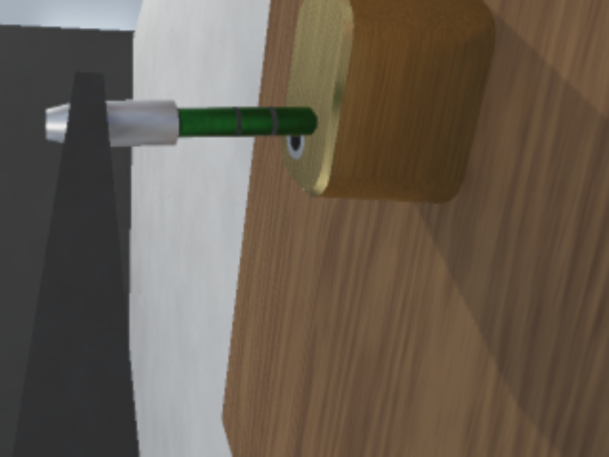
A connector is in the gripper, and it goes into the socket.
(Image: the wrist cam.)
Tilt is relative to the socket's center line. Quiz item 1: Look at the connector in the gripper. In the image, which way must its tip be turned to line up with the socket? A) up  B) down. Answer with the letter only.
B

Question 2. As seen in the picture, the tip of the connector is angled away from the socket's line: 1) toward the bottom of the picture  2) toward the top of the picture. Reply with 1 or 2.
2

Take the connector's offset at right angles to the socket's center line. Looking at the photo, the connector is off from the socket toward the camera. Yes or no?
Yes

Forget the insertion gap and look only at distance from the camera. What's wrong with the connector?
Too close to the camera.

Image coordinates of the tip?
(313, 120)

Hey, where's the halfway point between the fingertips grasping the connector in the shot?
(86, 111)

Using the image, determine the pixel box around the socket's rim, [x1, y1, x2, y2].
[290, 124, 301, 151]

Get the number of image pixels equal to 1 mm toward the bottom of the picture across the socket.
3.8

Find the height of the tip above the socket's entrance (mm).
6.9 mm

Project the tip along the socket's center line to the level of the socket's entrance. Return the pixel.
(345, 122)

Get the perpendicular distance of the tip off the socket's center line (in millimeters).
25.6 mm
